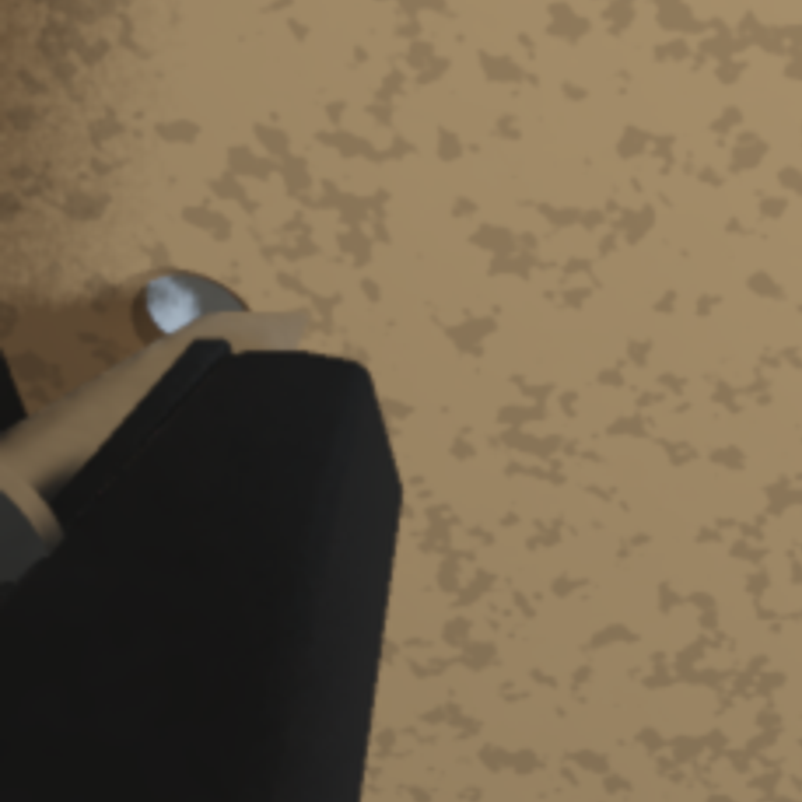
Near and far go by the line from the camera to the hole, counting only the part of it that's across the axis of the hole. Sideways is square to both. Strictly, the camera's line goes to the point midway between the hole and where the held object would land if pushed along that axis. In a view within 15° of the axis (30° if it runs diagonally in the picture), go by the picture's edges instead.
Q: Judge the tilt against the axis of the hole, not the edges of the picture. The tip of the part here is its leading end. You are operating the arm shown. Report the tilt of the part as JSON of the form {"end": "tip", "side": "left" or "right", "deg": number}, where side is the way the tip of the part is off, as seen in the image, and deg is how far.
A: {"end": "tip", "side": "right", "deg": 10.3}
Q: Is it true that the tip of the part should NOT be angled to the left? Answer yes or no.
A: no
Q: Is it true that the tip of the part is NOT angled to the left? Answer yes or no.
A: yes
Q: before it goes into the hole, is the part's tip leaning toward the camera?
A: no
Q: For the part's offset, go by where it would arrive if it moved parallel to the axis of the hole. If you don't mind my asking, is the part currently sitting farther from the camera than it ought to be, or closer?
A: closer
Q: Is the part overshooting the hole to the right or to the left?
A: right
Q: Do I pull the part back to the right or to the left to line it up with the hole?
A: left
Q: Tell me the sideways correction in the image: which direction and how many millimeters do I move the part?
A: Left, 3.6 mm
